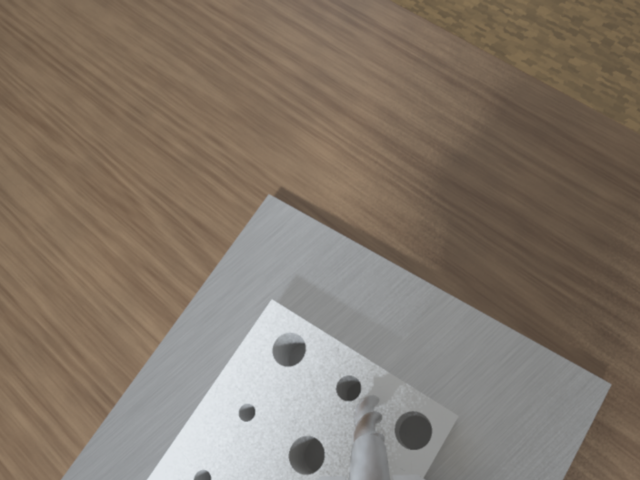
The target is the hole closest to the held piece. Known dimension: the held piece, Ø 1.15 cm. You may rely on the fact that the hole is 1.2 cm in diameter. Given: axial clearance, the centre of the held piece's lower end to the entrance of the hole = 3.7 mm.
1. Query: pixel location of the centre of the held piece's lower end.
(367, 403)

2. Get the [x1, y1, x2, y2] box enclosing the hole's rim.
[336, 375, 361, 401]

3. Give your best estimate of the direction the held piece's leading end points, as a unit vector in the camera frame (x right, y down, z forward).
[0.00, 0.02, 1.00]

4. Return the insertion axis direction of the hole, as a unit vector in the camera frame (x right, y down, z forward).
[0.13, 0.32, 0.94]

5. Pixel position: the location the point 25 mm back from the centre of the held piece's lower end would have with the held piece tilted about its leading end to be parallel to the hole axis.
(360, 398)

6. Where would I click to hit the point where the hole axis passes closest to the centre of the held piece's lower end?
(347, 387)

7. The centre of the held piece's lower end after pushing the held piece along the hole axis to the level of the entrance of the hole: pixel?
(368, 404)

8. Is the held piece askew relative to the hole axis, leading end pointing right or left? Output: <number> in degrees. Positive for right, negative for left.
-7.0

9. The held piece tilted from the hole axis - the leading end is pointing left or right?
left

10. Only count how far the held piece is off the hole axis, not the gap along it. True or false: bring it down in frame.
False

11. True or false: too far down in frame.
True

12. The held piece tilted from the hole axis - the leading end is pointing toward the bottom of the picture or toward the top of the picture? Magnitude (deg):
up, 17.9°

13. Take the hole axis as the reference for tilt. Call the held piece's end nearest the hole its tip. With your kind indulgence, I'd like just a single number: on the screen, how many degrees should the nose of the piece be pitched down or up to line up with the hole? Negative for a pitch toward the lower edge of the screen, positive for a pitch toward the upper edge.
-17.9°

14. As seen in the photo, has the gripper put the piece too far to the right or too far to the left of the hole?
It has put it too far to the right.
